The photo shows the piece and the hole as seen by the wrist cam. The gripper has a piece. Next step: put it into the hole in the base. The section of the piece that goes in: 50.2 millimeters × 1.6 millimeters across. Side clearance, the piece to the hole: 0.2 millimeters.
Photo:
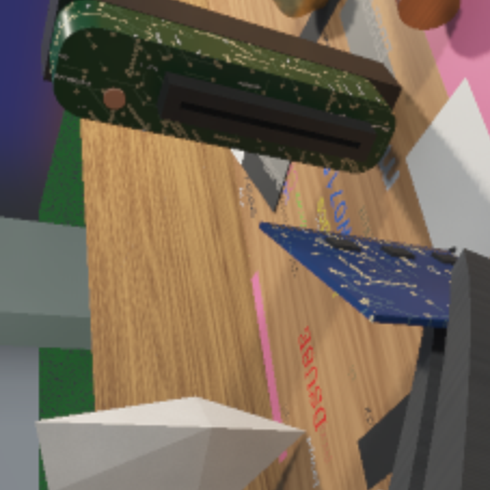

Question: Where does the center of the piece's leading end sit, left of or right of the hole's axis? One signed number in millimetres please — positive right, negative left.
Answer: 4.9
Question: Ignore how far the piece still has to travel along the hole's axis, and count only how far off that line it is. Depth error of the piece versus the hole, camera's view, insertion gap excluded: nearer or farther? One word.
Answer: farther
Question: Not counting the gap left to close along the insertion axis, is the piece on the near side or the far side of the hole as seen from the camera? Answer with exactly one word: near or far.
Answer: far
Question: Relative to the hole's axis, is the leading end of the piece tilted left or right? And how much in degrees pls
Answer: Left, 14°
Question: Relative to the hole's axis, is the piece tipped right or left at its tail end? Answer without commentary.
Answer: Right
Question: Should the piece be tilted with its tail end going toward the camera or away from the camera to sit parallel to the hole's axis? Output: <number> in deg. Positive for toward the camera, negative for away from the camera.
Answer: -13
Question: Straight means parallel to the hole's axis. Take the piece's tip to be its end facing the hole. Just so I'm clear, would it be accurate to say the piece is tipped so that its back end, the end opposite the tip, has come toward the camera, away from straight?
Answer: Yes
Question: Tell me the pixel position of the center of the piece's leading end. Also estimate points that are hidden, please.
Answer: [359, 239]
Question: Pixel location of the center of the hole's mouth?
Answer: [276, 126]
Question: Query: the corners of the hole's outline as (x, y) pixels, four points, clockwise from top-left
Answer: [182, 101], [360, 142], [357, 148], [180, 108]
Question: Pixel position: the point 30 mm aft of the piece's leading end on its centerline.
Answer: [424, 282]
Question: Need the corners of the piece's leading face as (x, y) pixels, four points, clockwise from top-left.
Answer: [262, 221], [443, 249], [442, 254], [260, 228]
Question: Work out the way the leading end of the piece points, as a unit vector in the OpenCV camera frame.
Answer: [-0.52, -0.33, 0.79]
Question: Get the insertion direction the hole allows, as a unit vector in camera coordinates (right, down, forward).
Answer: [-0.39, -0.62, 0.68]
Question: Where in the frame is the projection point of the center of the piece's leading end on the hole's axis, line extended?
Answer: [325, 220]
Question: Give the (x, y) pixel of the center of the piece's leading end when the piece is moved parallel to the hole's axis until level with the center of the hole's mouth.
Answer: [307, 146]
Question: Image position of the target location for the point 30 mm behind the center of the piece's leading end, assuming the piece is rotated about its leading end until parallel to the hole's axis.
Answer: [406, 323]
